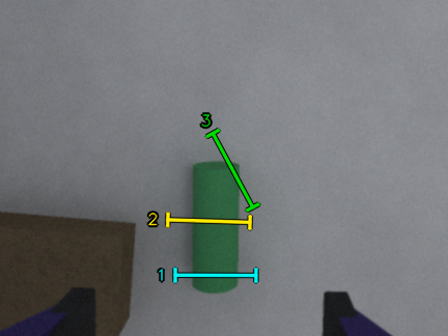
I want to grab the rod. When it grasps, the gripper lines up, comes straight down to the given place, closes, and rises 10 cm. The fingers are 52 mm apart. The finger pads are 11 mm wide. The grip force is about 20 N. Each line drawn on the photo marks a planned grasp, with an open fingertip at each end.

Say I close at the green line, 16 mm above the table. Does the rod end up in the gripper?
No.
